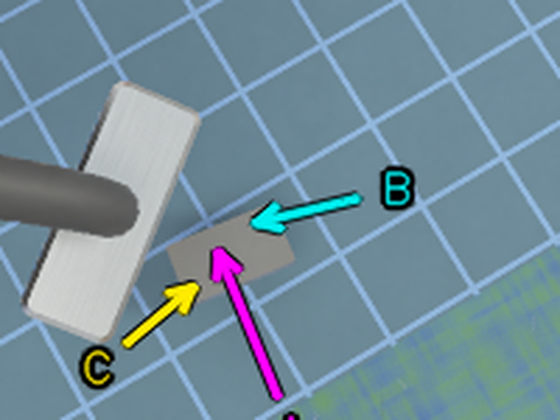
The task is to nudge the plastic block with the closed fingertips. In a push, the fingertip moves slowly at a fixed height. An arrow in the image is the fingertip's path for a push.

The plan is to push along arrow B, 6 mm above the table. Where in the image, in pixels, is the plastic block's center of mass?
(231, 255)

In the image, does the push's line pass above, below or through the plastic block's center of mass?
Above it

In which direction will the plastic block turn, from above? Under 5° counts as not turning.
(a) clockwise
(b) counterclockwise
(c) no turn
b
